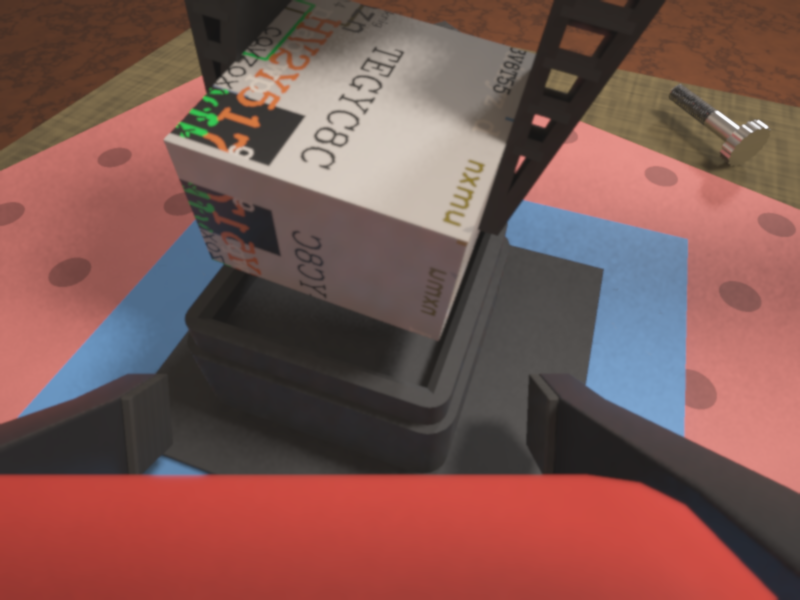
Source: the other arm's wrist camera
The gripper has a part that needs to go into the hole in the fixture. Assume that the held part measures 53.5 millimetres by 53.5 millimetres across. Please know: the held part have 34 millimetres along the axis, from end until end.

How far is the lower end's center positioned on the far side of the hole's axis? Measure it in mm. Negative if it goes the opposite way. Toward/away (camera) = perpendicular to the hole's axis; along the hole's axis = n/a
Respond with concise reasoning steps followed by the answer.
Lower end at [368, 213], hole at [359, 264]
Gap along the axis ≈ 13.4 mm
Pushed straight in, it lands at [370, 251]
Its miss has a component of 11.9 px further from the camera
Scale that way ≈ 2.79 px/mm
Offset = 11.9 / 2.79 = 4.3 mm
Final answer: +4.3
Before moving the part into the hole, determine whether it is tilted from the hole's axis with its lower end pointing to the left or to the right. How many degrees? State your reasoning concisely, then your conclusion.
Lower end at [368, 213]
30 mm back along its center line: [371, 110]
If it were straight, that would be at [362, 98]
The difference has a component of 8.2 px to the right
At about 5.12 px/mm, that's 8.2 / 5.12 = 1.6 mm
Its tail end leans asin(1.6 / 30) = 3° that way, so its lower end points to the left
Final answer: 3° left
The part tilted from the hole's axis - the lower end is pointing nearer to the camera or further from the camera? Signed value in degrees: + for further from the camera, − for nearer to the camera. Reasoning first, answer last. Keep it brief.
If it were straight, the part would be seen about 48° from end-on
It's seen about 41° from end-on
Its tail end leans 48 - 41 = 7° nearer to the camera, so its lower end points further from the camera
Final answer: +7
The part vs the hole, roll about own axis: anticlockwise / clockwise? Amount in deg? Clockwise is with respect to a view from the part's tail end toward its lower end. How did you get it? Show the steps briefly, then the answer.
Across its lower end, its midline runs from [268, 179] to [472, 248]
Matched to the hole, that would run from [268, 179] to [472, 248]
So it's rolled about 0°
Final answer: 0°
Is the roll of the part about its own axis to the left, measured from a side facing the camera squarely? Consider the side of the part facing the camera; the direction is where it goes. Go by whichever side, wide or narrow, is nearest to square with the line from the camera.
yes
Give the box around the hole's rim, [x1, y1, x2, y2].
[209, 177, 488, 383]
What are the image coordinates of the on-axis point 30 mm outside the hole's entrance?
[352, 168]
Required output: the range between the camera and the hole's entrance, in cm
13.4 cm
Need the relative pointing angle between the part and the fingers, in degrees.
30
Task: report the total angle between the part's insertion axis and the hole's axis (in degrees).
8
